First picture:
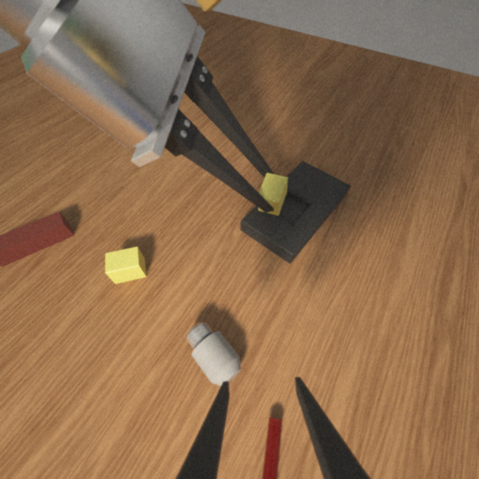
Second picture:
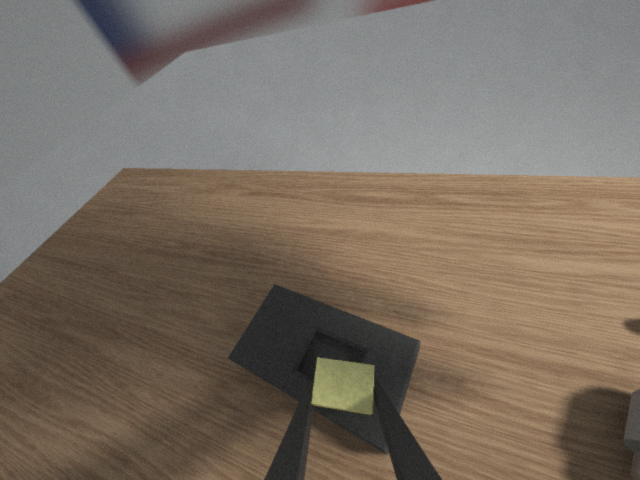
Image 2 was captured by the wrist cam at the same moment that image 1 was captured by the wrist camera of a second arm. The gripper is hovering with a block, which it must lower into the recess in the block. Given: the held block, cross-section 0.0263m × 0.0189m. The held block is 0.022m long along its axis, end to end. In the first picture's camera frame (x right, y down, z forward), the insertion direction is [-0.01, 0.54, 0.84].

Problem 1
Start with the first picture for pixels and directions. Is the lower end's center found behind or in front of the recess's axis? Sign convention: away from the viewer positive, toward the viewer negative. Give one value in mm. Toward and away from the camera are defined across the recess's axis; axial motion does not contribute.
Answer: -10.9

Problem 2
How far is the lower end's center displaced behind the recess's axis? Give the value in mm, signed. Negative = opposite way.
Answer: -10.9

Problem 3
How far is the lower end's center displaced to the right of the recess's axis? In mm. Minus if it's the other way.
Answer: -17.4

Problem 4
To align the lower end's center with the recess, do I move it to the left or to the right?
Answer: Right

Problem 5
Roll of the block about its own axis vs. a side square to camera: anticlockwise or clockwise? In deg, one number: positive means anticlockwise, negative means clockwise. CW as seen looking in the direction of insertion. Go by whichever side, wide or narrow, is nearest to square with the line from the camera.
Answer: -18

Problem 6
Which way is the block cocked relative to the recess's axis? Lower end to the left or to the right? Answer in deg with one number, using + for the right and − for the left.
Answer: 5

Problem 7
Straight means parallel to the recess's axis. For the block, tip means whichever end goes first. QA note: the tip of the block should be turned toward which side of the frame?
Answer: Left

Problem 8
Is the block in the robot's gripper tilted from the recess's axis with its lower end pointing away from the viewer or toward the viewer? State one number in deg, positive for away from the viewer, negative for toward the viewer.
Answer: 10

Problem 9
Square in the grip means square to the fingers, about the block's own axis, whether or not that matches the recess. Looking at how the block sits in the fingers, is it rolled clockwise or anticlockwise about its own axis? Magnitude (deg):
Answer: Clockwise, 11°

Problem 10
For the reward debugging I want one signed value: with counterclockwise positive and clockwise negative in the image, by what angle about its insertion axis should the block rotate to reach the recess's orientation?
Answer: -19°

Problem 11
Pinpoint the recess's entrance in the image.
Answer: (290, 206)

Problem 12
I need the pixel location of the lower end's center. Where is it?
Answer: (272, 201)

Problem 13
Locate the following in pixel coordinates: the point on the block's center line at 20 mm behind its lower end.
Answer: (272, 188)

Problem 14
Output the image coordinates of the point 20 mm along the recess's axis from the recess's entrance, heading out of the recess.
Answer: (294, 192)

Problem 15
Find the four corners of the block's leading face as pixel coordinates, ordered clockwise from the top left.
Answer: (267, 187), (286, 191), (278, 215), (258, 210)

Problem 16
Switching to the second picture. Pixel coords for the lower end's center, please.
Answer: (343, 388)

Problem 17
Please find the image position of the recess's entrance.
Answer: (329, 360)

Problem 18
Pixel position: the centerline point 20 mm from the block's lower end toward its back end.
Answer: (343, 384)

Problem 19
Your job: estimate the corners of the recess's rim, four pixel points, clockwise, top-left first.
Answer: (315, 329), (364, 351), (346, 397), (295, 369)

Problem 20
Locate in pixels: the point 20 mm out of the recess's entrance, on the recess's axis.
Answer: (321, 350)

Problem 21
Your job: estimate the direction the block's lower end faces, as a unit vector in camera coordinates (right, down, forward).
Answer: [0.08, 0.54, 0.84]

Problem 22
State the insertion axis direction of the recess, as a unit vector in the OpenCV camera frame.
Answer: [0.24, 0.60, 0.76]

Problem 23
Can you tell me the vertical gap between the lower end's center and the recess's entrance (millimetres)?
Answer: 14.8 mm

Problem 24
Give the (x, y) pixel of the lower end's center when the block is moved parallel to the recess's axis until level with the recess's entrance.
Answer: (348, 393)

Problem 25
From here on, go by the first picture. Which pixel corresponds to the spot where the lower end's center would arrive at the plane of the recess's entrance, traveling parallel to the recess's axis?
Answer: (271, 211)
